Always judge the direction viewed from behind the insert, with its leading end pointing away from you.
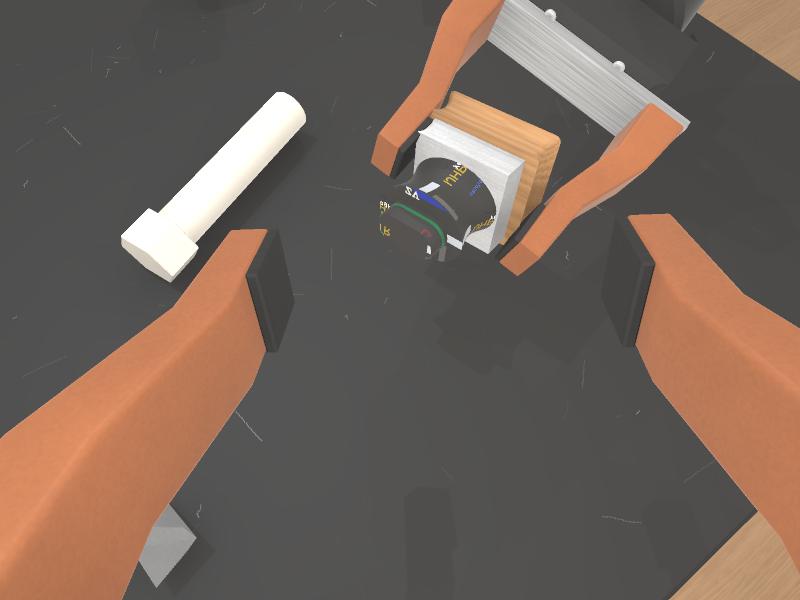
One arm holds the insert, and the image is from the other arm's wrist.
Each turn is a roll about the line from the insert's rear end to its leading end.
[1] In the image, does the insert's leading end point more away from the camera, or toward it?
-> toward
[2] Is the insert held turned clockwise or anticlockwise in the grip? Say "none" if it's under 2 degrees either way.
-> clockwise
